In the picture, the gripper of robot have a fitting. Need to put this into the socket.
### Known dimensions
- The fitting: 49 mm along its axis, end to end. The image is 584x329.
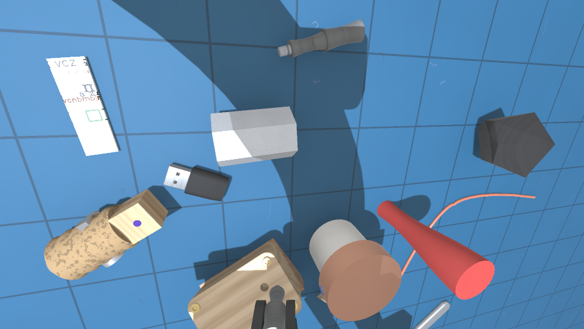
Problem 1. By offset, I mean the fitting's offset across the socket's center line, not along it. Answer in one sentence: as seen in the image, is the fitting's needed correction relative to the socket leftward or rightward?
Its needed correction is leftward.

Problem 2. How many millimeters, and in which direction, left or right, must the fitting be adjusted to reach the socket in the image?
8.0 mm, left

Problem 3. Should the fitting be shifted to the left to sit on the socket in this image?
Yes
